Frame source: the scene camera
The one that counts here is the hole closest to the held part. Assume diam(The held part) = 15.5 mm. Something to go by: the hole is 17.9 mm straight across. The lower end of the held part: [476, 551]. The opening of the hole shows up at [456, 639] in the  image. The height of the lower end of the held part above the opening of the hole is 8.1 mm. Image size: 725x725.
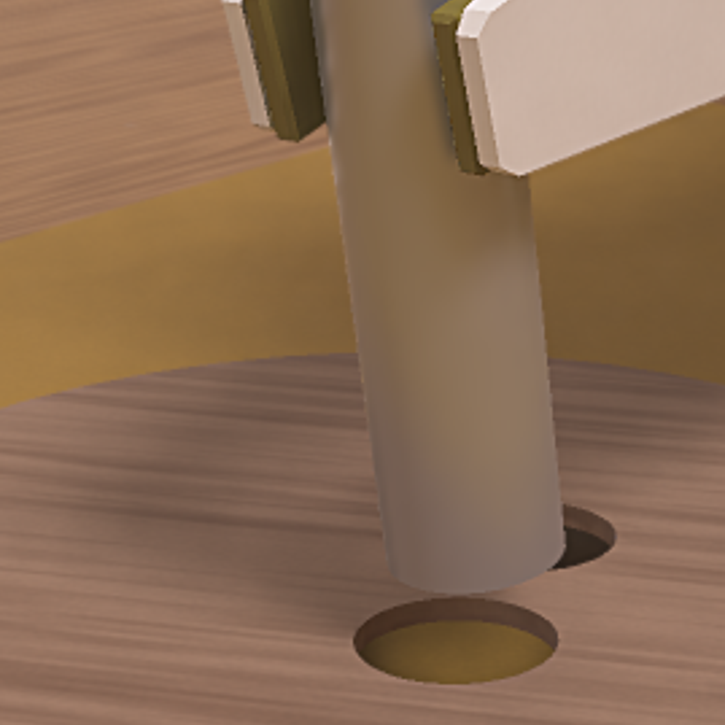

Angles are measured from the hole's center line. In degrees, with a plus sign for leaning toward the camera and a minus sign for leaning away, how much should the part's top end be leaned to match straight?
-3.9°

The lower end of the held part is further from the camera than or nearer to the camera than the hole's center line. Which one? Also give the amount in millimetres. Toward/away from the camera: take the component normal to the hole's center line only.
1 mm further

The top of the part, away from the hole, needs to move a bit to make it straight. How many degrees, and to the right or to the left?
5.7° to the right
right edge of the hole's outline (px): [558, 638]
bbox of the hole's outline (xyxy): [353, 597, 558, 684]
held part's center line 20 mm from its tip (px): [450, 335]
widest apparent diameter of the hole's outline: 205 px
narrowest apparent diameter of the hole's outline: 86 px
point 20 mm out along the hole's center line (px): [454, 423]
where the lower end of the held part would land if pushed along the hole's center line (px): [476, 636]
